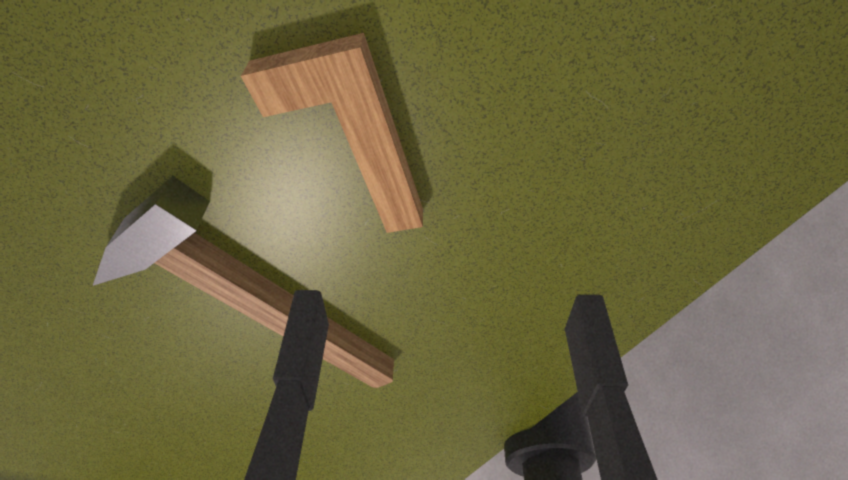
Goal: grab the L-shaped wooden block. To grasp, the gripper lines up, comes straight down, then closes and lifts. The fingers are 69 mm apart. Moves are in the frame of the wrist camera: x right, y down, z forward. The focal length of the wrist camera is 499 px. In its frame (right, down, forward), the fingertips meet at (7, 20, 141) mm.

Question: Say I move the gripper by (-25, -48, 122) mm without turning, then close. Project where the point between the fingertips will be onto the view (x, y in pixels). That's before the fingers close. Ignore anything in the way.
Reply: (389, 186)

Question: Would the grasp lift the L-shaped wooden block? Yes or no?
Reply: Yes

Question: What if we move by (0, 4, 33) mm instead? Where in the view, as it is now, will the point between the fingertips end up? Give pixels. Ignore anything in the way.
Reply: (442, 307)

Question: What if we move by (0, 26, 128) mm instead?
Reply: (436, 325)

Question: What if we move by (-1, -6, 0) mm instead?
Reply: (445, 290)

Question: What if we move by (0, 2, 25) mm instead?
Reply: (443, 307)

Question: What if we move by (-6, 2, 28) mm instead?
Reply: (426, 303)

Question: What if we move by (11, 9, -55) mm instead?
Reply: (527, 406)
